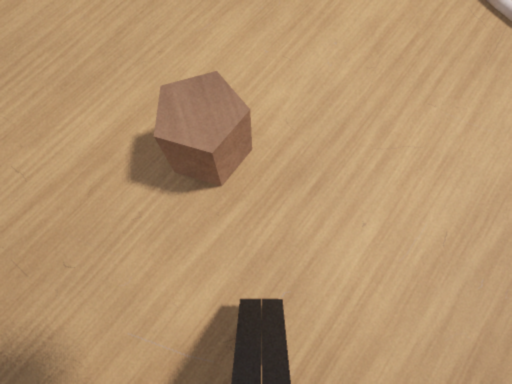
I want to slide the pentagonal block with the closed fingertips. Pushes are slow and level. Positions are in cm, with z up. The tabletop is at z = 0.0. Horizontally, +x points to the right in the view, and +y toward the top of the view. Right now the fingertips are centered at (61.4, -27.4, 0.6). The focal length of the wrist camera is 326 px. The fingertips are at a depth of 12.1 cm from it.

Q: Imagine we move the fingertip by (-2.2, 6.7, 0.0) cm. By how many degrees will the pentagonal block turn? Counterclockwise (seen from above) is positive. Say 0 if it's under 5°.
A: 0

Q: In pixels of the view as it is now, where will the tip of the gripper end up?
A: (212, 154)

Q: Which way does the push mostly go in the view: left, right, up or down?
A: up

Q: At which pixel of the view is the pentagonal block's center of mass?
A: (205, 131)
